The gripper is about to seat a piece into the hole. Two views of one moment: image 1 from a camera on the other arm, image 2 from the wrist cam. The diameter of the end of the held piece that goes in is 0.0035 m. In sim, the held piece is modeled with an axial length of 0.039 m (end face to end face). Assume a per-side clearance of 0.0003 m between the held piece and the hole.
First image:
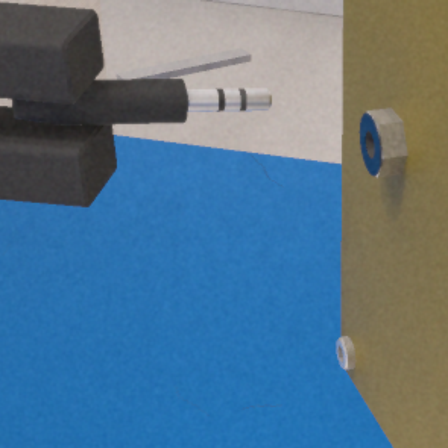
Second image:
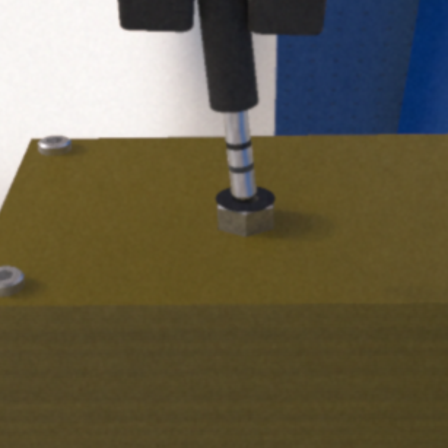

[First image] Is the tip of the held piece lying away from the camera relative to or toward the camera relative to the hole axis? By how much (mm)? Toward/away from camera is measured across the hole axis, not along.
17.7 mm away
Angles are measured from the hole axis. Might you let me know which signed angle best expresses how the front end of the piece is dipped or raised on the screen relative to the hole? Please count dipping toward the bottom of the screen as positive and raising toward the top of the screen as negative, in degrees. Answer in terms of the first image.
+5°
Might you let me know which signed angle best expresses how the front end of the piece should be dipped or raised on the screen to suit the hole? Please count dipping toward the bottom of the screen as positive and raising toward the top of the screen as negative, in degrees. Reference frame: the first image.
-5°
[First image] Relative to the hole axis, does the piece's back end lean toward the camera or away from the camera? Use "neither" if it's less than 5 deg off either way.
neither
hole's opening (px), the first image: (370, 144)
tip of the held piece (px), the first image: (269, 99)
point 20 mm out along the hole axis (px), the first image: (242, 160)
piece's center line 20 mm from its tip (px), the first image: (144, 101)
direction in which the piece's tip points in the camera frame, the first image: [0.91, -0.10, 0.40]
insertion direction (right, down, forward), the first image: [0.92, -0.18, 0.36]
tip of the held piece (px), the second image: (244, 195)
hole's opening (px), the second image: (245, 198)
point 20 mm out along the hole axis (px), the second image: (244, 81)
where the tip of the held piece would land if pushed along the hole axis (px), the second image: (245, 257)
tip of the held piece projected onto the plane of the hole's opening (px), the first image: (329, 92)
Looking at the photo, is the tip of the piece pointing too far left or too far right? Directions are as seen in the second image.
It's pointing too far right.
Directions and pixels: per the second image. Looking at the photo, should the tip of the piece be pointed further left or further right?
It should be pointed further left.
